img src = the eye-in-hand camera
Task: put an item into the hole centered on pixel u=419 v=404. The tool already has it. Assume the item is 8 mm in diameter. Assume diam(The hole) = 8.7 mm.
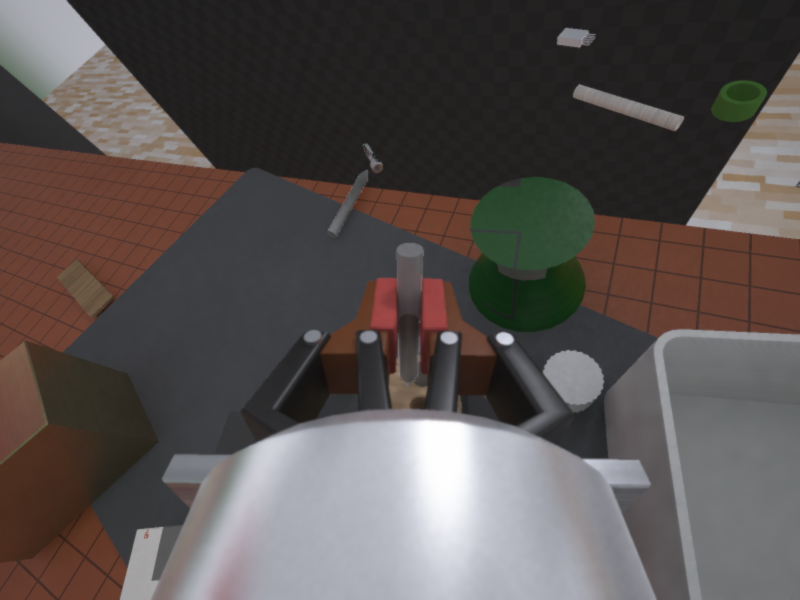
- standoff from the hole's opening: 8.2 mm
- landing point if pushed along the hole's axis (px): (411, 396)
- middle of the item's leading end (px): (408, 385)
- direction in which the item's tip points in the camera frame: [-0.01, 0.76, 0.65]
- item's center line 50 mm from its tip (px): (409, 291)
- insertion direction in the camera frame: [0.19, 0.74, 0.65]
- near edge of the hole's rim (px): (421, 413)

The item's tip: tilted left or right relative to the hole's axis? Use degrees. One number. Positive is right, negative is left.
-11

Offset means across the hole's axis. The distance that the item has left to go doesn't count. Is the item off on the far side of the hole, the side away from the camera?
Yes
